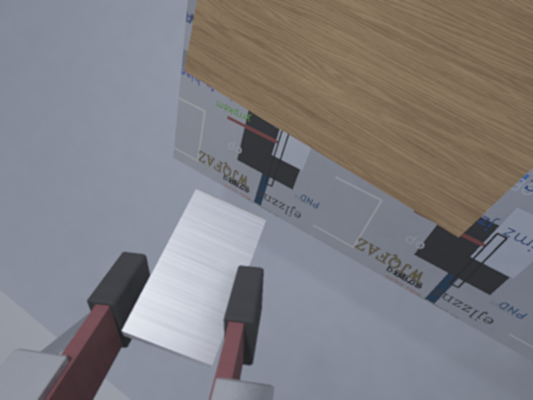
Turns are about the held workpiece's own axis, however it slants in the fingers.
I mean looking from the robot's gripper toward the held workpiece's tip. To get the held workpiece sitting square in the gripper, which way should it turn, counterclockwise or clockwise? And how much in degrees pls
18.4° counterclockwise
